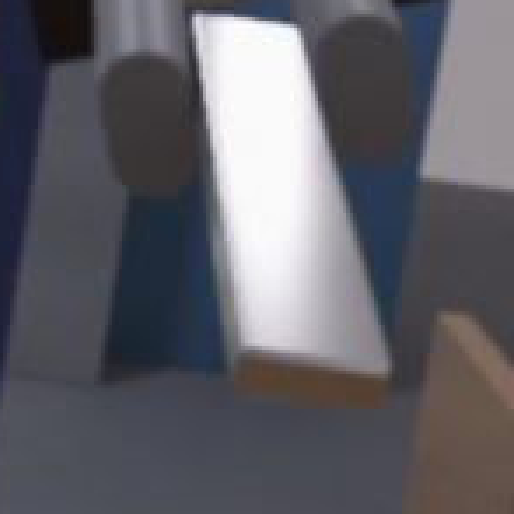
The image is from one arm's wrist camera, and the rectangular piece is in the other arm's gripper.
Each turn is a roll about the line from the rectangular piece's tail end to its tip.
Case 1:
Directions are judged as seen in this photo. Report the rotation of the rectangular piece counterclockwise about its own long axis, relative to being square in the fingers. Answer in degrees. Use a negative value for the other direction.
-20
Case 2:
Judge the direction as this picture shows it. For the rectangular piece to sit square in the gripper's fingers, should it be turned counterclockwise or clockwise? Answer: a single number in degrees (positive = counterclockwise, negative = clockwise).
20
